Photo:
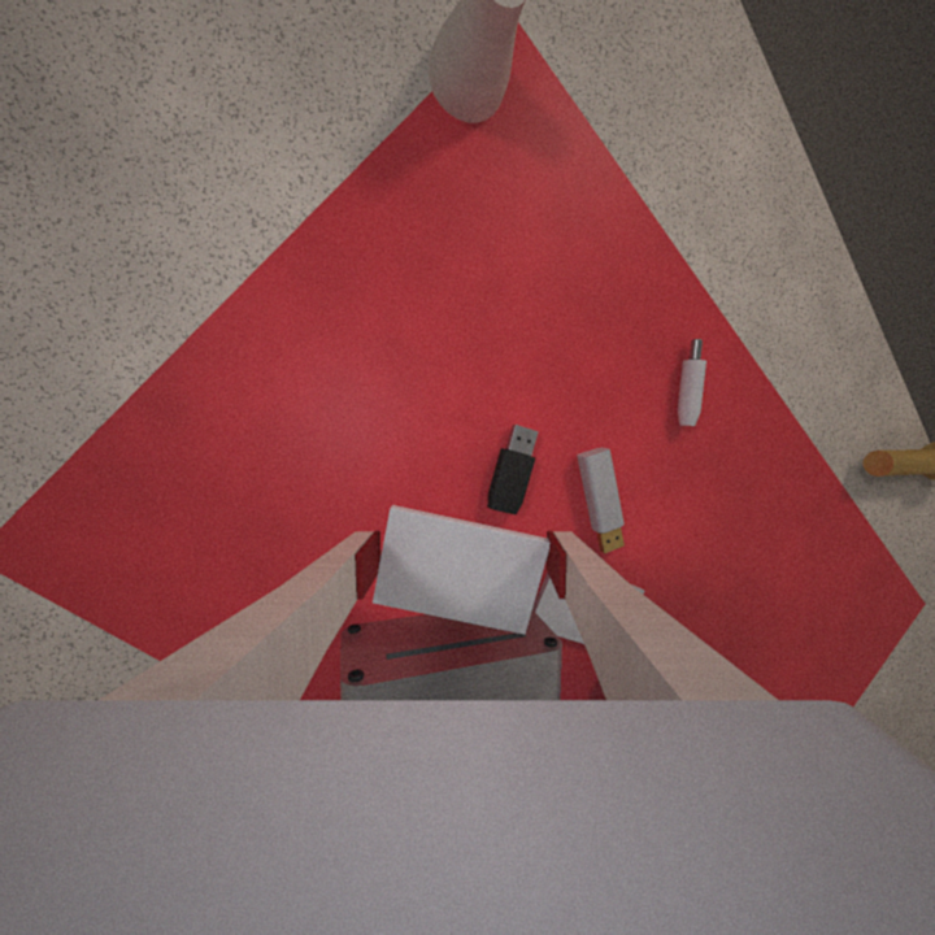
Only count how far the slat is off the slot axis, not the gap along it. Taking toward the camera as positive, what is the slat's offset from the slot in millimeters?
11.4 mm
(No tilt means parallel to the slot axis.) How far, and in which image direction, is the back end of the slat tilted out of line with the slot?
12° to the right
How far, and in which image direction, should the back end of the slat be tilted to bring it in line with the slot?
12° to the left
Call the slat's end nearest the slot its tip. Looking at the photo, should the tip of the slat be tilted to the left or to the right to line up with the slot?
To the right.
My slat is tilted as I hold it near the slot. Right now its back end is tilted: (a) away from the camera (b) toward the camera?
b
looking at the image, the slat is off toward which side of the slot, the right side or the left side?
the left side
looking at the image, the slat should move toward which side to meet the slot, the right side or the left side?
the right side
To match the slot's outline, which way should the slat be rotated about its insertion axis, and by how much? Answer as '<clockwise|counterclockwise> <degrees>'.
counterclockwise 17
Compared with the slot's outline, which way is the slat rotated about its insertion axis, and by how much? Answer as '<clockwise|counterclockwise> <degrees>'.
clockwise 17
